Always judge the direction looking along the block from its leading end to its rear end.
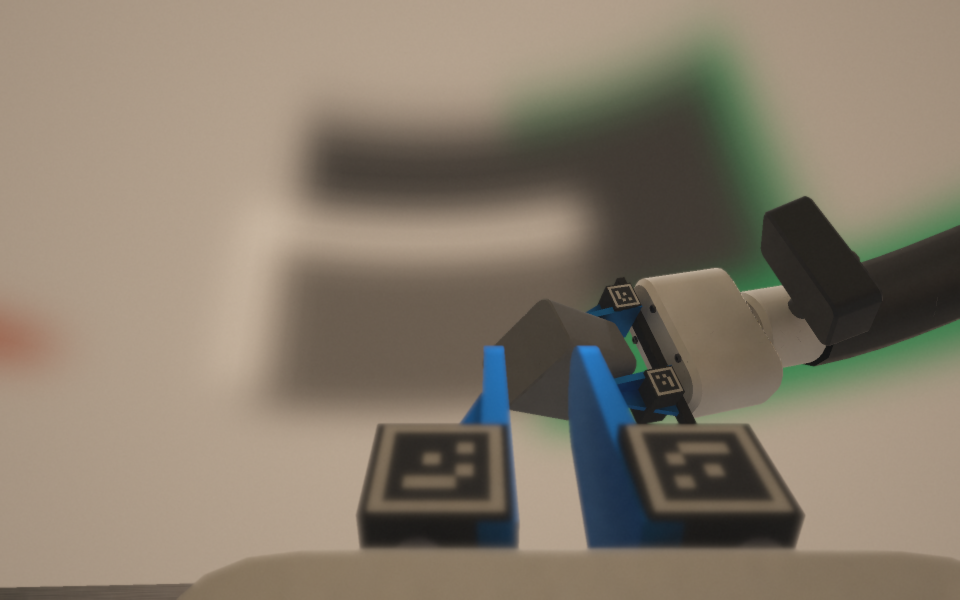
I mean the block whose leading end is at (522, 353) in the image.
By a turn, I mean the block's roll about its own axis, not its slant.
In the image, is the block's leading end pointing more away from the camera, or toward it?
toward
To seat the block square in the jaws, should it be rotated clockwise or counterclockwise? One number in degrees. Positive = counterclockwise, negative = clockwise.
-6
